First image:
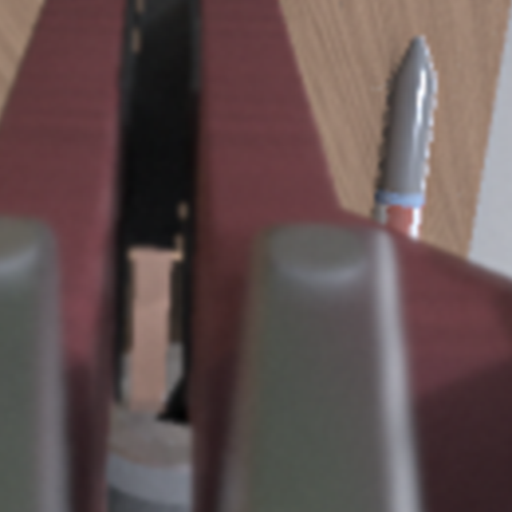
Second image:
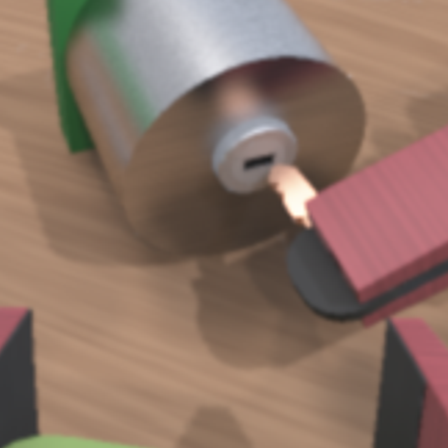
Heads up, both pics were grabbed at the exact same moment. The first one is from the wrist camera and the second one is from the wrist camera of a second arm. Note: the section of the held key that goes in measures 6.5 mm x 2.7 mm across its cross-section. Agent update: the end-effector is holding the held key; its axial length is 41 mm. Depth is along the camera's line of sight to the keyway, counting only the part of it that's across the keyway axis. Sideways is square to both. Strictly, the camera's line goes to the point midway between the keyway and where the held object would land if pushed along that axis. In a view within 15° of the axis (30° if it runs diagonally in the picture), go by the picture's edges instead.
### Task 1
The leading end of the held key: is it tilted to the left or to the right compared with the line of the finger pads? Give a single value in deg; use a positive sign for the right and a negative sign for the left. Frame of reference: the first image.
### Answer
-1
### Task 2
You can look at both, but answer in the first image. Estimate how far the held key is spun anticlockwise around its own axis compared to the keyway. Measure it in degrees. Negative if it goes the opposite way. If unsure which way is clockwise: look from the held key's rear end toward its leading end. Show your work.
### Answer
Across its leading end, its midline runs from [131, 403] to [163, 404]
Matched to the keyway, that would run from [132, 399] to [162, 407]
So it's rolled about 18° anticlockwise
So: 18
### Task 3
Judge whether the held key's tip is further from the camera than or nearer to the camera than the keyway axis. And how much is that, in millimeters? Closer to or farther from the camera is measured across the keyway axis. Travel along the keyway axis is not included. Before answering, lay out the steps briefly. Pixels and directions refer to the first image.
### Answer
The first image: leading end at [147, 403], keyway at [186, 401]
The second image: leading end at [275, 170], keyway at [258, 161]
Let g be the gap along the axis, d the offset away from the first image's camera, and s the offset to the right in the first image
s ≈ -3.3 mm
In the first image it looks -0.3 mm out along the axis: 0.83 g + 0.56 d + 0.01 s = -0.3
In the second image it looks 2.1 mm across the axis (right is positive): -0.99 d + 0.15 s = 2.1
Solving: g = 1.4 mm, d = -2.6 mm
So: nearer, 2.6 mm
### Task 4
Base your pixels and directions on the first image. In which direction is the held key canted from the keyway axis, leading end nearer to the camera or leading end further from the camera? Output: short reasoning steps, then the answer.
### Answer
If it were straight, the held key would be seen about 56° from end-on
It's seen about 51° from end-on
Its rear end leans 56 - 51 = 5° nearer to the camera, so its leading end points further from the camera
So: further
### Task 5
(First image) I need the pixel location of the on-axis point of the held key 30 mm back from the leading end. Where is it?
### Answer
[160, 89]
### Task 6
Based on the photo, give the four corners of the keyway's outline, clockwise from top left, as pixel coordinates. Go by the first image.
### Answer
[180, 375], [217, 383], [192, 429], [153, 420]
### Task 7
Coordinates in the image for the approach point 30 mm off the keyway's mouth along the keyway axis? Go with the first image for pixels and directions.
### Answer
[196, 81]
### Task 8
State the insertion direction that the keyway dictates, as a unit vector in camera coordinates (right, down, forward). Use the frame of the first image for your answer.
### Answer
[-0.03, 0.95, 0.30]
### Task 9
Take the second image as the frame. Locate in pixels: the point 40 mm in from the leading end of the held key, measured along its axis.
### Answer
[376, 302]
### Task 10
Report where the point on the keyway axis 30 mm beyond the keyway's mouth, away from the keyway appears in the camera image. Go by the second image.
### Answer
[321, 264]
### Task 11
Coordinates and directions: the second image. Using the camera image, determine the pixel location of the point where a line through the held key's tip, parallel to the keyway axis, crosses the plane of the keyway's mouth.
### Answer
[273, 165]
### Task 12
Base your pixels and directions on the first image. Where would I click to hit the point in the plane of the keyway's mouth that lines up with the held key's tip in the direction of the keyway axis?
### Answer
[146, 418]
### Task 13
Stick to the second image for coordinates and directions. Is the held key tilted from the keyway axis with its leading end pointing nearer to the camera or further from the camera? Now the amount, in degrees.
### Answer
0 degrees
